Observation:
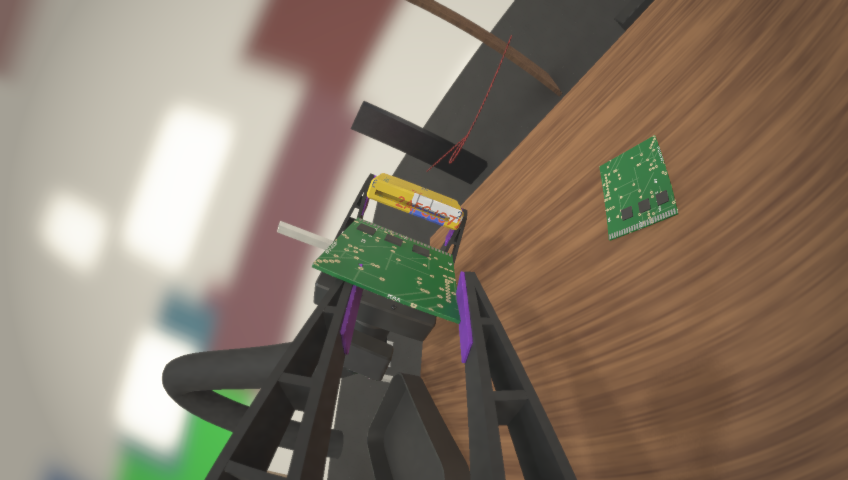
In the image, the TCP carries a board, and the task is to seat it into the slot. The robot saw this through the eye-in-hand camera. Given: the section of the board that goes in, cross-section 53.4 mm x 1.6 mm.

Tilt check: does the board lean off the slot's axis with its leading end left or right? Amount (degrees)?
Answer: right, 1.9 degrees
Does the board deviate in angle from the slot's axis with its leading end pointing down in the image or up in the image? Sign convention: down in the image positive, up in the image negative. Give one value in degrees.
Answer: 0.2
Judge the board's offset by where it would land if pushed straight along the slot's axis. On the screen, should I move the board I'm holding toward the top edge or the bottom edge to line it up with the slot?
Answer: top
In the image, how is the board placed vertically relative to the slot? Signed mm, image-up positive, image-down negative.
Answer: -5 mm
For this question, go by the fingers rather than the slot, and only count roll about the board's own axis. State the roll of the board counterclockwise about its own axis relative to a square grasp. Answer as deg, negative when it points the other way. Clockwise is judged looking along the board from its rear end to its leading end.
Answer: -17.3
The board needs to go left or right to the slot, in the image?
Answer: Right
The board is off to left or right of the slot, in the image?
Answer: Left
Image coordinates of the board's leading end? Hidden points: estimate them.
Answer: x=404, y=237
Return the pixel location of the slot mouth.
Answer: x=412, y=205
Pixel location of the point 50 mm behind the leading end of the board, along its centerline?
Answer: x=391, y=277
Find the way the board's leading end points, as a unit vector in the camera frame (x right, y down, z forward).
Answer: [0.04, -0.31, 0.95]
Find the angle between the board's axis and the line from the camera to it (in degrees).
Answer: 18.2 degrees
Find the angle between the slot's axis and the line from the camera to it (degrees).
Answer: 11.9 degrees
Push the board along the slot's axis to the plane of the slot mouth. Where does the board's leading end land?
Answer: x=409, y=212
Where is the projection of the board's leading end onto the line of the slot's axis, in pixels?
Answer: x=408, y=228
